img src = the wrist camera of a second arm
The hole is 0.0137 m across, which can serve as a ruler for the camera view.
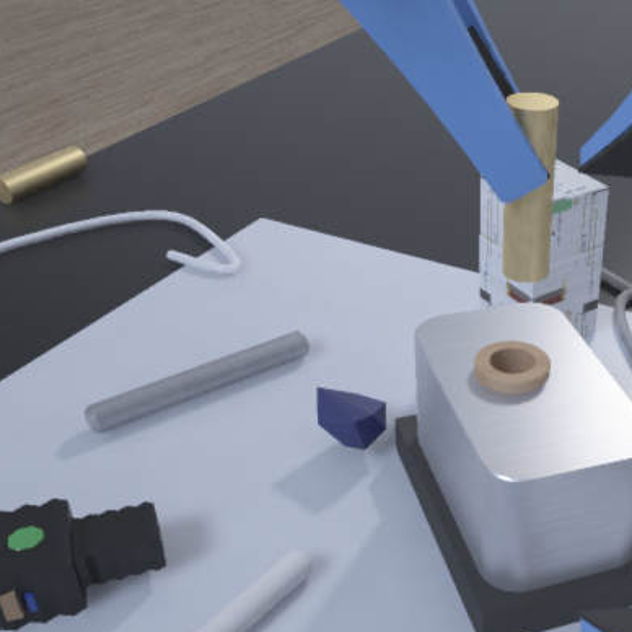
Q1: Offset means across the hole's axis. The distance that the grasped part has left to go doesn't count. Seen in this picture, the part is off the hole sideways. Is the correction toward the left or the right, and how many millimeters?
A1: Toward the left, 2.8 mm
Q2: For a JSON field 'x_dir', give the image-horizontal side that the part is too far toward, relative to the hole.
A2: right
